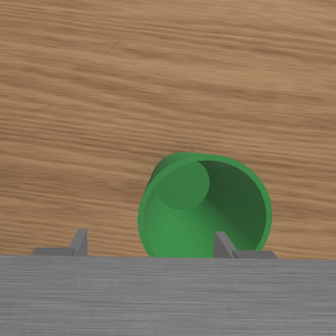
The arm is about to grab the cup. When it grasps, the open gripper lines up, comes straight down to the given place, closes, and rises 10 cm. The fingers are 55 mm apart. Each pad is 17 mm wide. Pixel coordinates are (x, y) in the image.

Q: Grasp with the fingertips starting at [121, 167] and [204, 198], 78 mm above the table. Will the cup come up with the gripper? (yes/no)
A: yes
